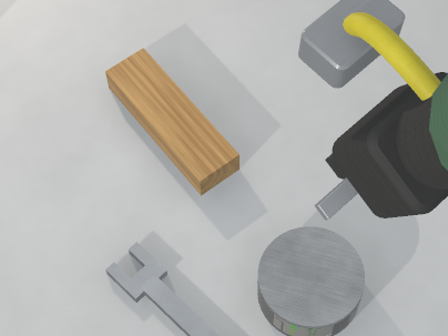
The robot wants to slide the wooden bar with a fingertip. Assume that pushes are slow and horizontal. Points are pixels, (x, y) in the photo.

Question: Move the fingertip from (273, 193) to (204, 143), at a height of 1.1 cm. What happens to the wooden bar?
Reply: It slides along with almost no turn.
